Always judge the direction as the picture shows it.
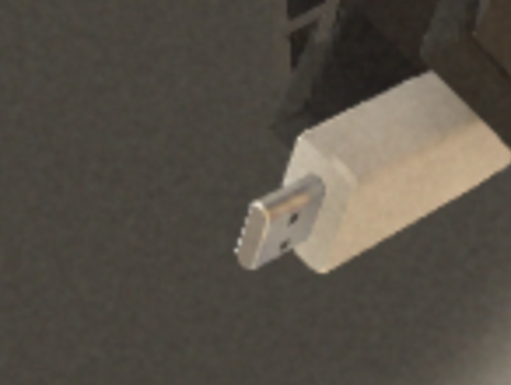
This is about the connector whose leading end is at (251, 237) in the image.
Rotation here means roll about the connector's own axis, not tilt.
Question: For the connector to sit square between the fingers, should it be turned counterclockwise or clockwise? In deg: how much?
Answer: Clockwise, 31°
